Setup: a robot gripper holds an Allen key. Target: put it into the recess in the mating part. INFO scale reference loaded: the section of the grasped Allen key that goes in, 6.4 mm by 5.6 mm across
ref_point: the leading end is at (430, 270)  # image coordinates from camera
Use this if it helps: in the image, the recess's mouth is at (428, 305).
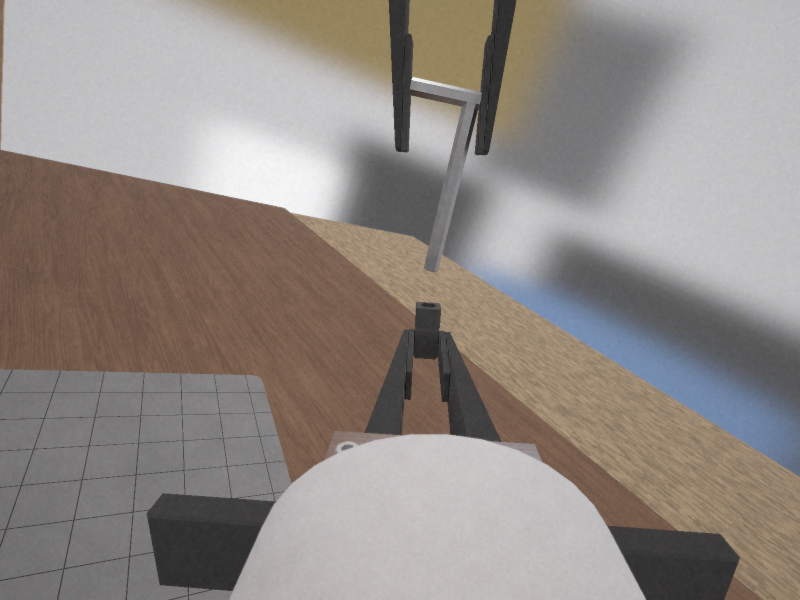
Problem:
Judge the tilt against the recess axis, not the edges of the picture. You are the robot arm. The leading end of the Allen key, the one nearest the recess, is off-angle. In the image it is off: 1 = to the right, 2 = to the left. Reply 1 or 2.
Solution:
2
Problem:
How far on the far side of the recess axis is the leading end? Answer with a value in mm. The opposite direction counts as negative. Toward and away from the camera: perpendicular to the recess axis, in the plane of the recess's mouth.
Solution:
3.7
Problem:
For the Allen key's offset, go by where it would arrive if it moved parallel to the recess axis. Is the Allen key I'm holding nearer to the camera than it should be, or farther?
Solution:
It's farther than it should be.
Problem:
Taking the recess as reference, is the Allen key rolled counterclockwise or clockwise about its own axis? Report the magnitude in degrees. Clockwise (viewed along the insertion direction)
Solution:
Unclear from this view: probably between 10 degrees clockwise and 22 degrees counterclockwise. I'd look again from closer, or from another side.
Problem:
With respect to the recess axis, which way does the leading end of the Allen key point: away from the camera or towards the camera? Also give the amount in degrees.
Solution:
0 degrees
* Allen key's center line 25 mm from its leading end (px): (444, 213)
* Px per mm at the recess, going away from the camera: 0.6
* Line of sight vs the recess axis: 74 degrees
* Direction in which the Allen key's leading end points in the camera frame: [-0.21, 0.93, 0.29]
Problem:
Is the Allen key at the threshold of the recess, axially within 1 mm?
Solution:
No
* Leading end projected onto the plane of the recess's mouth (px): (428, 302)
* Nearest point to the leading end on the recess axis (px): (430, 272)
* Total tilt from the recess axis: 10 degrees
